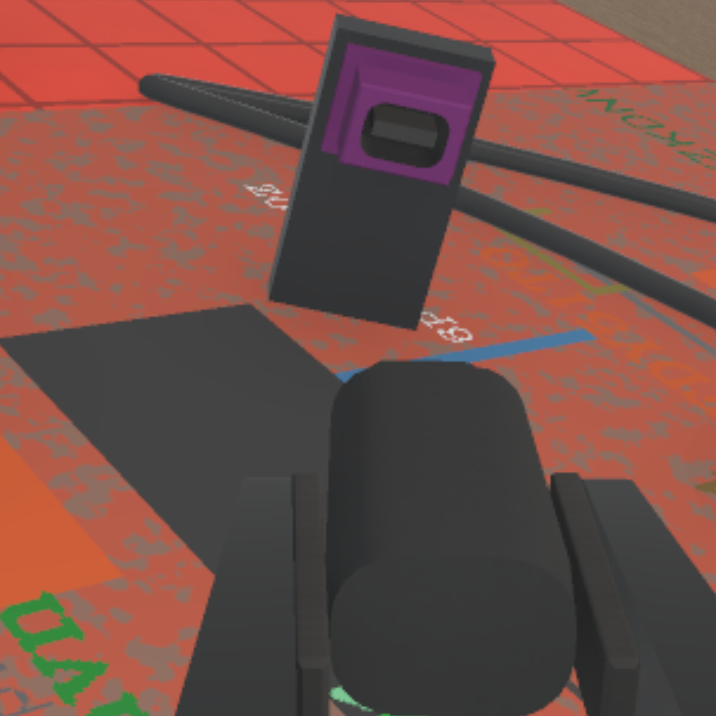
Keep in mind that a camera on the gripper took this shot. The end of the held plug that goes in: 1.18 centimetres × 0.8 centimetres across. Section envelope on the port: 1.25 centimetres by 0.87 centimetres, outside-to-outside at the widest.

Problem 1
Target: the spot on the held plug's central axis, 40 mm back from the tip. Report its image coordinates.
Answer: (447, 593)
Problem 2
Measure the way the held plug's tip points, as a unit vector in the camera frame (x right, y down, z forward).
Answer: [0.05, -0.25, 0.97]
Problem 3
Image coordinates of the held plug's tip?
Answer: (423, 399)
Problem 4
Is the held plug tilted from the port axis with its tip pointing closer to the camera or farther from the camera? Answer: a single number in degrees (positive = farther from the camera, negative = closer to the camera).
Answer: 10
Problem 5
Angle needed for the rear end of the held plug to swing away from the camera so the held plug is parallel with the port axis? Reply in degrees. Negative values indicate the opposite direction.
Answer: 10
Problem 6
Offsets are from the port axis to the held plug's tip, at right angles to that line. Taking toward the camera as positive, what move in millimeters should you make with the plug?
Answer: -5.6 mm
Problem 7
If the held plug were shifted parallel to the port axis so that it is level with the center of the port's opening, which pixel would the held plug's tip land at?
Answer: (376, 104)
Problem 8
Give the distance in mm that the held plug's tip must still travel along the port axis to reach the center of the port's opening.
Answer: 84.0 mm
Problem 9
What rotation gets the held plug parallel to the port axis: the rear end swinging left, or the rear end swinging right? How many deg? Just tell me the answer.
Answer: right, 1°
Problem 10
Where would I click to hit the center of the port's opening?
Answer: (404, 135)
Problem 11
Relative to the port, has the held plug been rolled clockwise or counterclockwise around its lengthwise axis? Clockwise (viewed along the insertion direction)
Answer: counterclockwise
